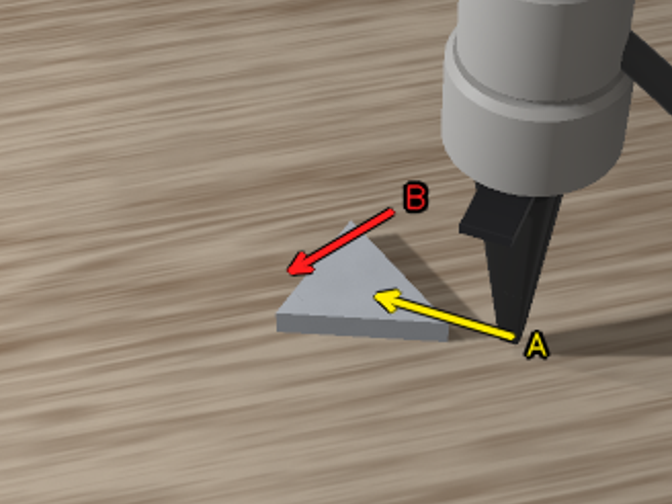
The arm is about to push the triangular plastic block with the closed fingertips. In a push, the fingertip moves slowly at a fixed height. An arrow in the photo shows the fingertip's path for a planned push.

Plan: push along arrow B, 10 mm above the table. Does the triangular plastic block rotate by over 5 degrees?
Yes
